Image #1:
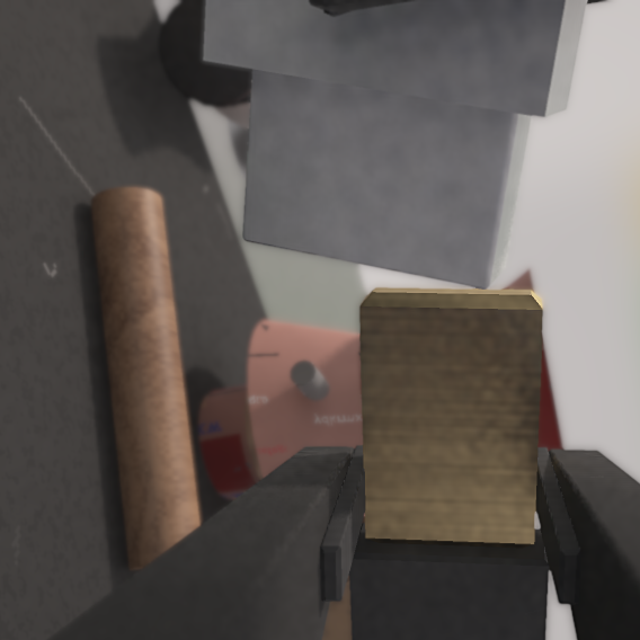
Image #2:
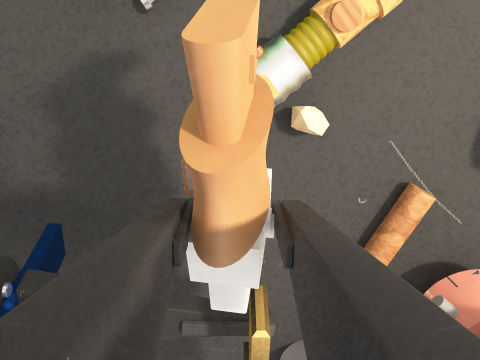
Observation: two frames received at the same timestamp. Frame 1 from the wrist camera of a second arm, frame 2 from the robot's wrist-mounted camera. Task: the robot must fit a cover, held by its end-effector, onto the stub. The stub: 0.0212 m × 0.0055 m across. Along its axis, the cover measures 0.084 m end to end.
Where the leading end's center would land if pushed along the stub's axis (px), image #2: (235, 288)
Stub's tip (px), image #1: (452, 290)
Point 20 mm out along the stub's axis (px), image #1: (453, 111)
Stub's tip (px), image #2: (259, 306)
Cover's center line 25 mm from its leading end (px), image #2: (233, 222)
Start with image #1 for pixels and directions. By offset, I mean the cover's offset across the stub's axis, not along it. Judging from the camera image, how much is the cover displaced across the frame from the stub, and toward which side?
8 mm toward the left
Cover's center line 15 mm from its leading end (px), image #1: (393, 111)
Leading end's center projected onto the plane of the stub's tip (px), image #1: (377, 305)
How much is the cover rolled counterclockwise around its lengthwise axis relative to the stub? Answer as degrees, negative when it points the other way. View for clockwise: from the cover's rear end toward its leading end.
-9
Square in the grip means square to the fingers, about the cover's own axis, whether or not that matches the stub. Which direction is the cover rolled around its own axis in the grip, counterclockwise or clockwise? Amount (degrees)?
Clockwise, 9 degrees
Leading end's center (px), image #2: (235, 276)
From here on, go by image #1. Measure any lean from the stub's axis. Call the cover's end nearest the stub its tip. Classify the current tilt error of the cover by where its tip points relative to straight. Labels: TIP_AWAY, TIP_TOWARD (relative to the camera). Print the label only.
TIP_AWAY
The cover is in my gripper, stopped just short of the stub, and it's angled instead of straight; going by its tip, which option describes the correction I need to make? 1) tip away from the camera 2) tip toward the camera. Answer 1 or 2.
2
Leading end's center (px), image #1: (376, 255)
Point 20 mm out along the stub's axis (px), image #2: (261, 258)
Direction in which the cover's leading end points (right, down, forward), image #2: [0.02, 0.78, 0.63]
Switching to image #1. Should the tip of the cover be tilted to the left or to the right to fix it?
The tip should be tilted to the right.
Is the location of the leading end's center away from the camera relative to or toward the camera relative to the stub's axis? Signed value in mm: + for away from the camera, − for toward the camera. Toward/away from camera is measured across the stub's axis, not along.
-7
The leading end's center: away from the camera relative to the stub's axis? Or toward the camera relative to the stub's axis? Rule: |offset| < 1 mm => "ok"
Toward
